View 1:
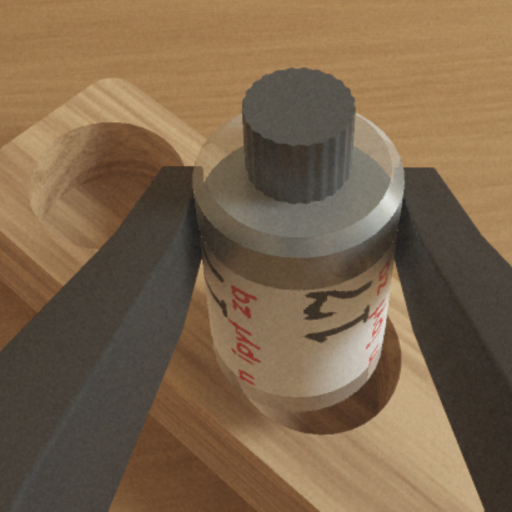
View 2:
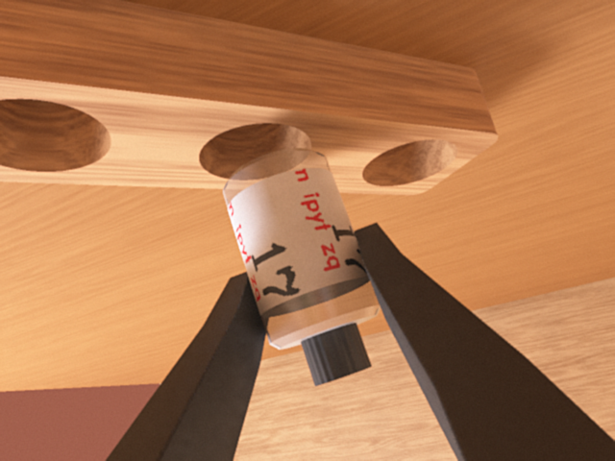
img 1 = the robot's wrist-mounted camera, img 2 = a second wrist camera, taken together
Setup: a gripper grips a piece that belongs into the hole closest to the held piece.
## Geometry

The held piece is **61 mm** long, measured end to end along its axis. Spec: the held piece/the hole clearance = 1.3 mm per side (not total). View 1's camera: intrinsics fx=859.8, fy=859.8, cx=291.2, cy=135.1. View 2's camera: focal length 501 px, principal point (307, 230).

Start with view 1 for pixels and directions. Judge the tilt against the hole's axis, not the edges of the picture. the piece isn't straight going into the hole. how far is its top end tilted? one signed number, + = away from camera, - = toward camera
+3°

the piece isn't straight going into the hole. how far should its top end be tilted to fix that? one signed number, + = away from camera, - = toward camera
-3°

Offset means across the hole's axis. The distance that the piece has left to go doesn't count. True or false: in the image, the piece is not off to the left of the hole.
False

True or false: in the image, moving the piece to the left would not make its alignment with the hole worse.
False

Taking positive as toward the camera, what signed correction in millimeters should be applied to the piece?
-3.5 mm

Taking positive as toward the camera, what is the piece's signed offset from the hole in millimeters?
+3.5 mm

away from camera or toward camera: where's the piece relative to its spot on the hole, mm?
toward camera, 3.5 mm

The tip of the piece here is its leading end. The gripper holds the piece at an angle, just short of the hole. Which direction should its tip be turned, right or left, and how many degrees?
Left, 9 degrees
